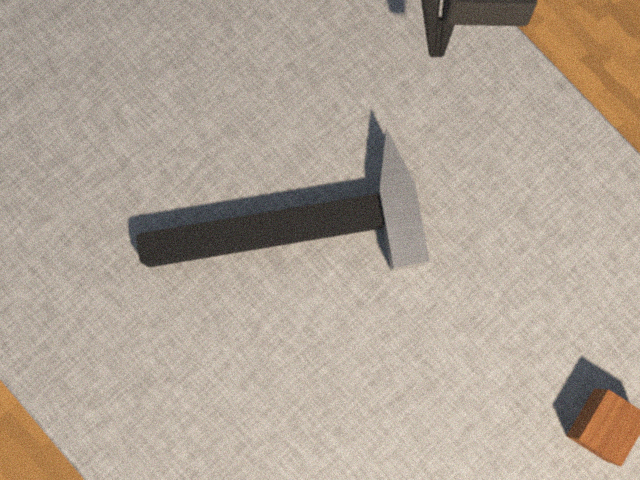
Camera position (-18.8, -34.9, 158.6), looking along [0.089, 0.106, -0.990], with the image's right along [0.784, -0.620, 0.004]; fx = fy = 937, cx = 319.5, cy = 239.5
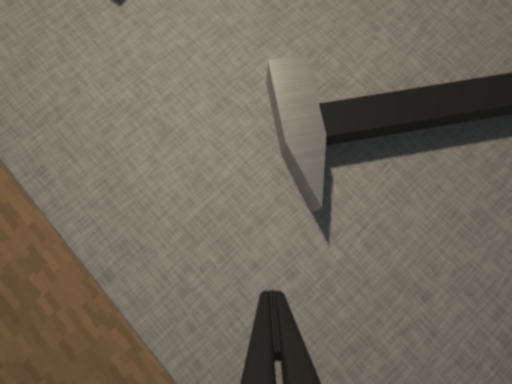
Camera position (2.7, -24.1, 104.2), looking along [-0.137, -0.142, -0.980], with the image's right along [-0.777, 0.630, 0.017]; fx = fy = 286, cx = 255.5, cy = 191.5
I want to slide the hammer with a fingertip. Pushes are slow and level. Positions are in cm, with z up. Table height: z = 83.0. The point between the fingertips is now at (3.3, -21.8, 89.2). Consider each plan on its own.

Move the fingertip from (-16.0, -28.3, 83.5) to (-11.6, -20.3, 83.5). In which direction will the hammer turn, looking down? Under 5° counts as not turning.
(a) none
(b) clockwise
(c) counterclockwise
b

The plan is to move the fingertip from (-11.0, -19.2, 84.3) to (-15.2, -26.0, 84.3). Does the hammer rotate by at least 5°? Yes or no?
Yes

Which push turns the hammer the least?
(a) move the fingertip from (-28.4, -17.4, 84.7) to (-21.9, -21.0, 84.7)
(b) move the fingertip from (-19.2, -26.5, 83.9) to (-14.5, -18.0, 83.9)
(a)

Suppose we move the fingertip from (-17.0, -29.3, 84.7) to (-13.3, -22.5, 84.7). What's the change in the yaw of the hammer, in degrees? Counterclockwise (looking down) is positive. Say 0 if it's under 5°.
-23

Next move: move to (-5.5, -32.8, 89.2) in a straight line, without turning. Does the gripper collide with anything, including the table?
No.

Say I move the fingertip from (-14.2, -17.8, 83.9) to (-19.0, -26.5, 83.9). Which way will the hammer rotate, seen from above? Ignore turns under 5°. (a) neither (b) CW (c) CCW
c

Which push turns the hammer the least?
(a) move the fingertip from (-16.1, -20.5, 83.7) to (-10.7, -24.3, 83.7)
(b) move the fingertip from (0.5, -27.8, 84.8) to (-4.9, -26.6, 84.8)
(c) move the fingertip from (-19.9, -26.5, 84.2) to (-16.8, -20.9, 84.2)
(a)
